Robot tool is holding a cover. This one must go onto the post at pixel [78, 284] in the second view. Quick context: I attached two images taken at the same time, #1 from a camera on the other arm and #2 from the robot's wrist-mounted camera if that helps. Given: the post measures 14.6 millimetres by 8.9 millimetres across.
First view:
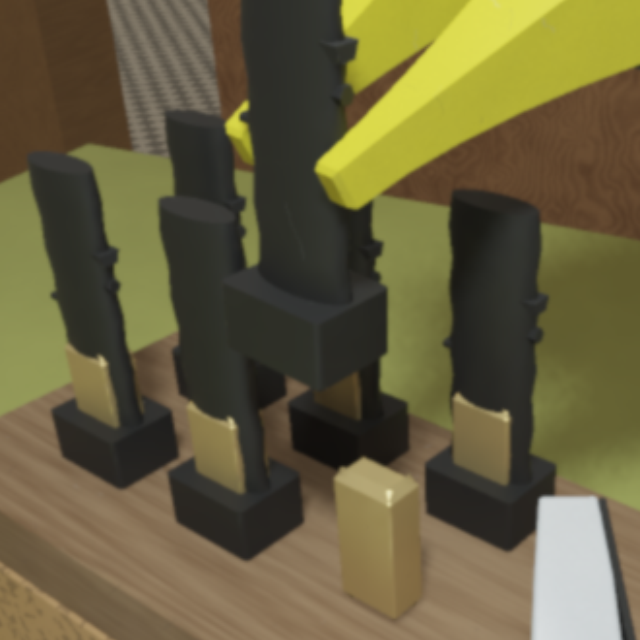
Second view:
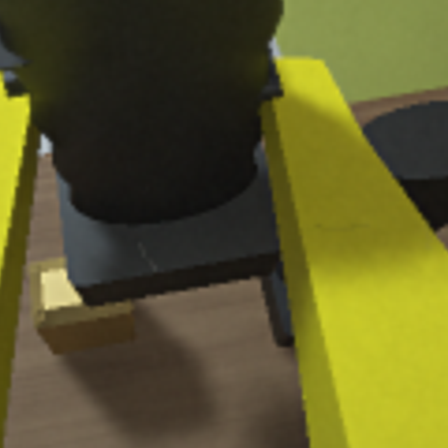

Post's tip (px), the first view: x=375, y=473
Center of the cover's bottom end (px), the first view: x=308, y=350
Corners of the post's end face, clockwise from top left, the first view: x=337, y=469, x=363, y=452, x=414, y=476, x=389, y=494
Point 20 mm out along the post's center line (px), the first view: x=370, y=382
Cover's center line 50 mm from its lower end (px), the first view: x=294, y=77
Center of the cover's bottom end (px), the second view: x=167, y=211
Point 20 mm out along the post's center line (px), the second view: x=67, y=253
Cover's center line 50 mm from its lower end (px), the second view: x=145, y=52
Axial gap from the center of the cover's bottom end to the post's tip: 23 mm
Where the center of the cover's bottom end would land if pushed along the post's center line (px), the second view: x=165, y=253
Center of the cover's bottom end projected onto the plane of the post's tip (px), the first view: x=317, y=453
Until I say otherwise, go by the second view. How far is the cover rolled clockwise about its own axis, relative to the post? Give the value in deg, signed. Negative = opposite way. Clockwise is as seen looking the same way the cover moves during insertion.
0
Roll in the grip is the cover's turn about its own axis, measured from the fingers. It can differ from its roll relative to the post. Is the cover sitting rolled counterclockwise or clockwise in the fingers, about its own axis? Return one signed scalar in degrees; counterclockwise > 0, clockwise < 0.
9
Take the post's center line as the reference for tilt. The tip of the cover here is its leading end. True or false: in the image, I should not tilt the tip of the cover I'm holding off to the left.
False
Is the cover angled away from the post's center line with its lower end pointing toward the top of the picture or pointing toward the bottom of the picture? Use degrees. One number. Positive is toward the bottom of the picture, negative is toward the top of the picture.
0
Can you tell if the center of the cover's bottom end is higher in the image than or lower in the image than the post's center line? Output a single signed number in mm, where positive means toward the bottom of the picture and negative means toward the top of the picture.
-4
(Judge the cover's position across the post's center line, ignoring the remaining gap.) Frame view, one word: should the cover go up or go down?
down
